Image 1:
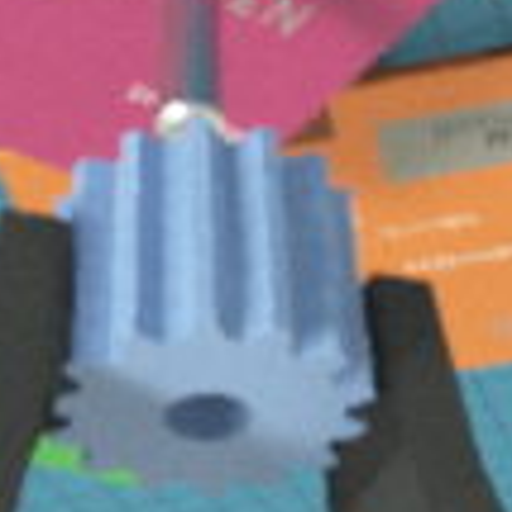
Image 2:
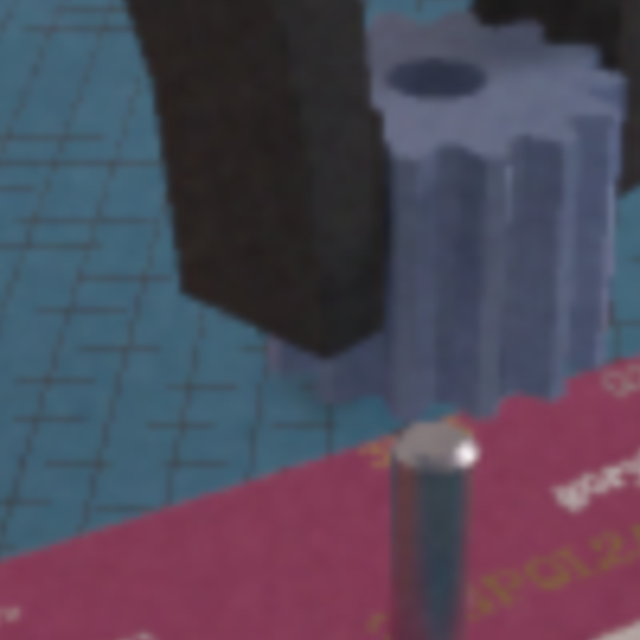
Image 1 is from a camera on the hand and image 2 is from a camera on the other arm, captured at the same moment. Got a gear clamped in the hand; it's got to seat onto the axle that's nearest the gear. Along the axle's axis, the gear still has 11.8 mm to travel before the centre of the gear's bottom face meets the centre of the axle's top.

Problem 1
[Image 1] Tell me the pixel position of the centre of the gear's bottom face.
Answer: [203, 219]
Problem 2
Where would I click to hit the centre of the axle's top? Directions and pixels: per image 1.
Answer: [190, 132]
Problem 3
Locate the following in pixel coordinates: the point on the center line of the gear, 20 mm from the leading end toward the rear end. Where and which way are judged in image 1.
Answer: [207, 391]
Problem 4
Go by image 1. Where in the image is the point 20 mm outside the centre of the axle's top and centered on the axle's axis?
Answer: [192, 285]
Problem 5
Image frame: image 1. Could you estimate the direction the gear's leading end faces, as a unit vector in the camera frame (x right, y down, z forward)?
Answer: [-0.03, -0.72, 0.70]
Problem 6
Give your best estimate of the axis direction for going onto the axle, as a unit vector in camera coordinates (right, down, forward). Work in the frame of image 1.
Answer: [-0.03, -0.72, 0.70]
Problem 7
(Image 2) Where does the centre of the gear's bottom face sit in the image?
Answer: [432, 327]
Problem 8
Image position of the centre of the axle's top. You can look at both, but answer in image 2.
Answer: [434, 438]
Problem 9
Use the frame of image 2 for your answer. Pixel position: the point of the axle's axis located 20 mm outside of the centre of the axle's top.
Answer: [439, 234]
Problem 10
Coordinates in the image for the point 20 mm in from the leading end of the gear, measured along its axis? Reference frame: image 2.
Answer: [436, 109]
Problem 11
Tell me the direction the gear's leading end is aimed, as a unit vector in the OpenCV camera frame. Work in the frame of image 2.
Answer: [0.07, 0.82, 0.57]
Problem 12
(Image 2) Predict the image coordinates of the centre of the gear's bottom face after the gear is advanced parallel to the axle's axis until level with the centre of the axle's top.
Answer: [429, 445]
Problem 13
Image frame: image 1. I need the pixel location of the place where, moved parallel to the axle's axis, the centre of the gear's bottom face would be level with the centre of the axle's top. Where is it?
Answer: [201, 132]
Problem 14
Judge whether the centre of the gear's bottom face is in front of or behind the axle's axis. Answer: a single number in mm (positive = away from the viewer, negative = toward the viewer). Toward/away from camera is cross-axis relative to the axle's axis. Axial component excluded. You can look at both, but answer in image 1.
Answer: 0
